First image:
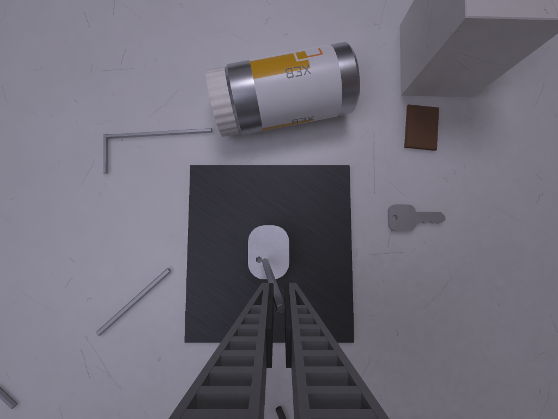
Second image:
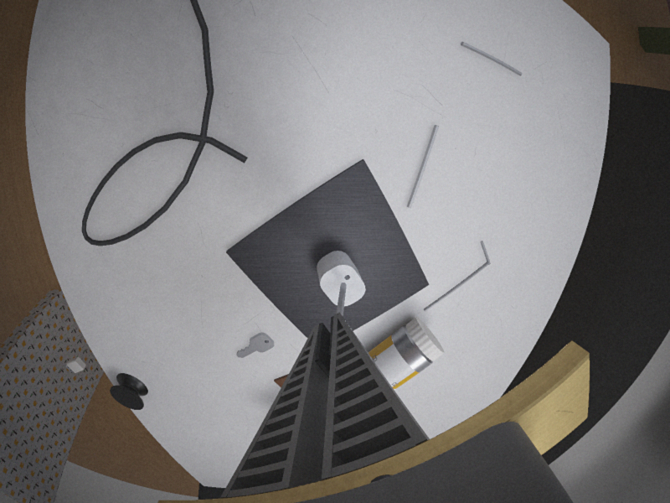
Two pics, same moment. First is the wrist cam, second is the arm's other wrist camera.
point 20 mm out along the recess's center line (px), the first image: [256, 261]
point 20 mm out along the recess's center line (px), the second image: [353, 294]

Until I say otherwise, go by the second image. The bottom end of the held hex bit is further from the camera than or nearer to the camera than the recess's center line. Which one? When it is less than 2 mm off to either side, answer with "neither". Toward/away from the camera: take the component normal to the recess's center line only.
neither
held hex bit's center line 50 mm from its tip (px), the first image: [276, 294]
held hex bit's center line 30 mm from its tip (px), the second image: [340, 307]
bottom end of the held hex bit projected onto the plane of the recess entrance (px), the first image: [265, 260]
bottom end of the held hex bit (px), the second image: [343, 284]

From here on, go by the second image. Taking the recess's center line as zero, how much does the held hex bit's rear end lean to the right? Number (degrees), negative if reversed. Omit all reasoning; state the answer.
-11

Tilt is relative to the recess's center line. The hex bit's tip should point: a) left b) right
a
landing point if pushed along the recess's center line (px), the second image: [342, 280]

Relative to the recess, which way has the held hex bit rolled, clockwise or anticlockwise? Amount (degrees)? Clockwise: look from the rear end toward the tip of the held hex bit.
Hard to tell from this view: probably between 10 deg clockwise and 26 deg anticlockwise. I'd look again from closer, or from another side.

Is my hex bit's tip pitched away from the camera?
Yes.
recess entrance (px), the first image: [259, 259]
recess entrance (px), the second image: [347, 277]
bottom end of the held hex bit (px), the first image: [265, 261]
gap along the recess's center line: 5.6 mm

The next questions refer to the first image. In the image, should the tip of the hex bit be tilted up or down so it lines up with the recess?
down
